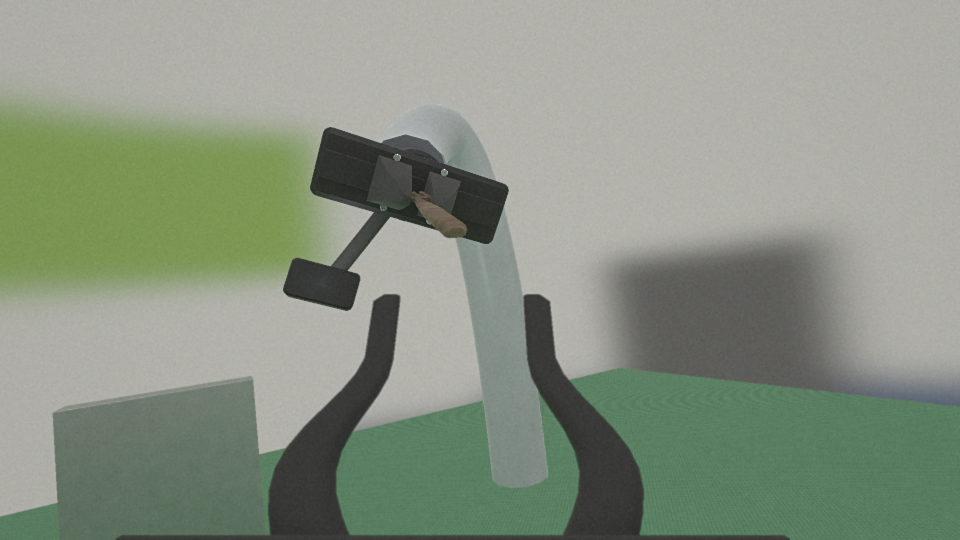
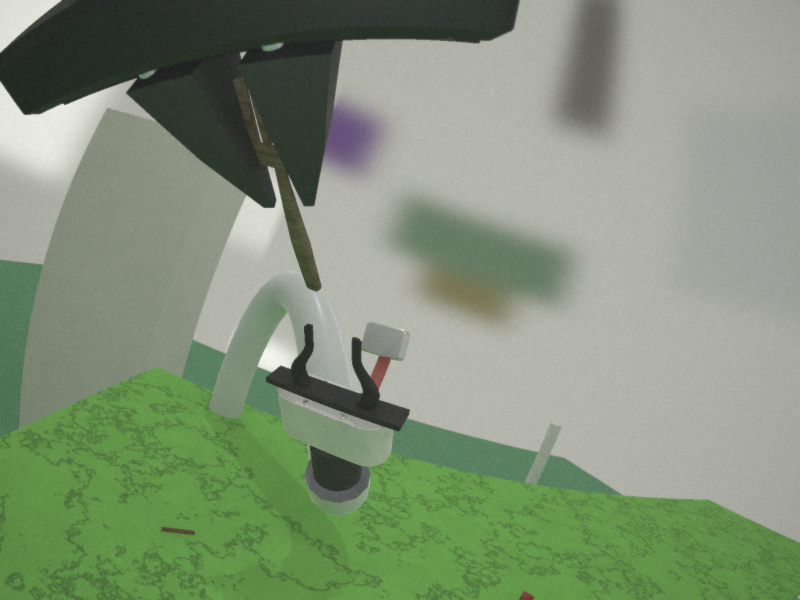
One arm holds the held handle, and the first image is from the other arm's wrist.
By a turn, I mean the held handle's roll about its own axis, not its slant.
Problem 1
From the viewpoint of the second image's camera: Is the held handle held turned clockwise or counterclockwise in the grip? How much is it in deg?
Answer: 19° clockwise
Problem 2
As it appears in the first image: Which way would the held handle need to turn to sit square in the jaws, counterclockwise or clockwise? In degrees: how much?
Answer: 19° clockwise
